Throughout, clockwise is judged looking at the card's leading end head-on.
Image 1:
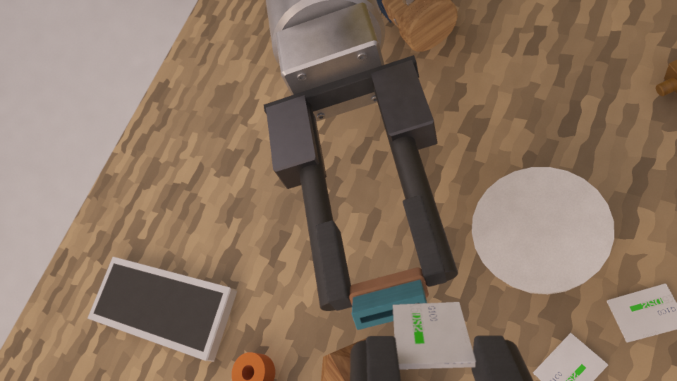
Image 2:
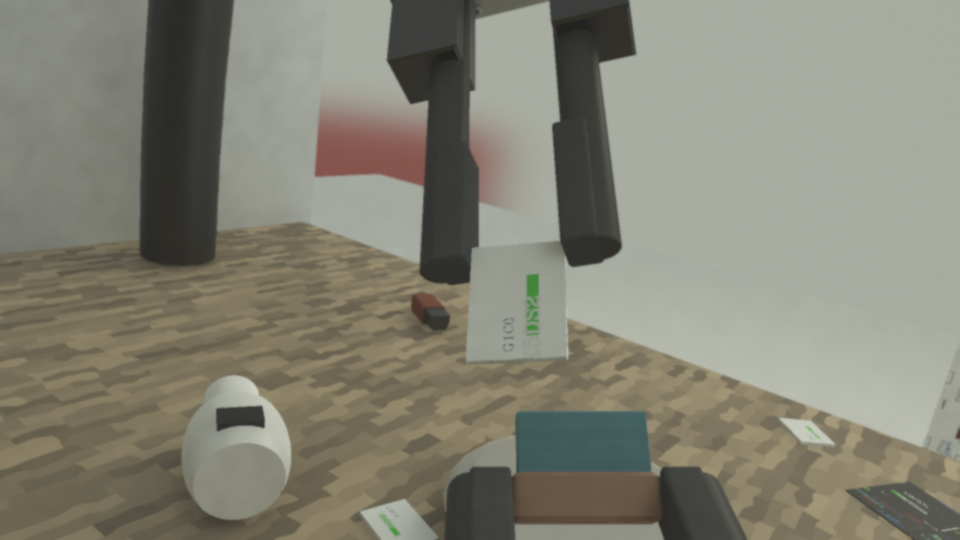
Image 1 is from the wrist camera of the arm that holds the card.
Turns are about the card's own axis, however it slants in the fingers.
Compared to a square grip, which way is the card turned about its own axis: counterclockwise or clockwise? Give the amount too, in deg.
clockwise, 4°
